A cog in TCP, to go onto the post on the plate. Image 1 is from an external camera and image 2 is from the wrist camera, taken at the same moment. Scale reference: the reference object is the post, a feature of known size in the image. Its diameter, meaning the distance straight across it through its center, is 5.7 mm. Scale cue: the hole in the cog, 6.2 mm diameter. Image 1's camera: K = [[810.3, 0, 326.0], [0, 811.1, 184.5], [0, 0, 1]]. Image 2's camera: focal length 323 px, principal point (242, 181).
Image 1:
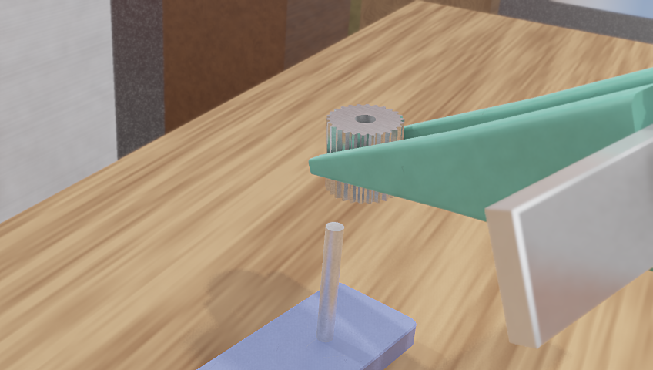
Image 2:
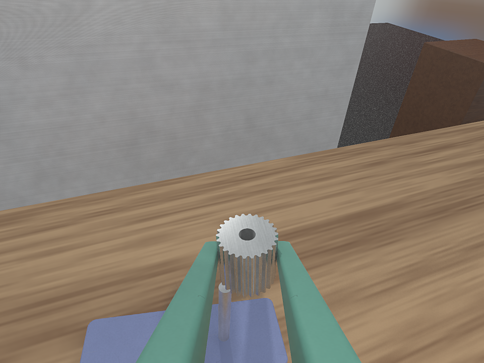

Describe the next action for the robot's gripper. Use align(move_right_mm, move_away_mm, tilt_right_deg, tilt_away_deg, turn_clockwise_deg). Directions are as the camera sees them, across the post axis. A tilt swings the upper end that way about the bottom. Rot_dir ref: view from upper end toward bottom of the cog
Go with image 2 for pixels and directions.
align(-9.0, 1.1, 4, -1, 0)
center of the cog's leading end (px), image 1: (362, 185)
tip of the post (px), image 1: (334, 226)
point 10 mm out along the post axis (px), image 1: (337, 197)
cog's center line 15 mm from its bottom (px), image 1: (364, 140)
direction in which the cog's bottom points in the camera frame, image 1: [-0.01, 0.88, 0.47]
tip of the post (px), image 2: (225, 287)
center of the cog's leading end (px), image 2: (247, 273)
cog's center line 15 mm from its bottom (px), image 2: (247, 247)
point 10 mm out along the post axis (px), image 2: (225, 272)
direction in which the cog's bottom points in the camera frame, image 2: [0.01, 0.81, 0.59]
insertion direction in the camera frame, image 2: [-0.05, 0.80, 0.60]
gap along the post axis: 12.1 mm
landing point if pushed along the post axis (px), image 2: (245, 290)
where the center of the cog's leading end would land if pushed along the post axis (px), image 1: (359, 220)
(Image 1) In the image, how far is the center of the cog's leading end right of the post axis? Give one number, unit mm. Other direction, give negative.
7.2
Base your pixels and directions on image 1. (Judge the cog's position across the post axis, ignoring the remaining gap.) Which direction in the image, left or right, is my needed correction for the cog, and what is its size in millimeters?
Left, 7.2 mm
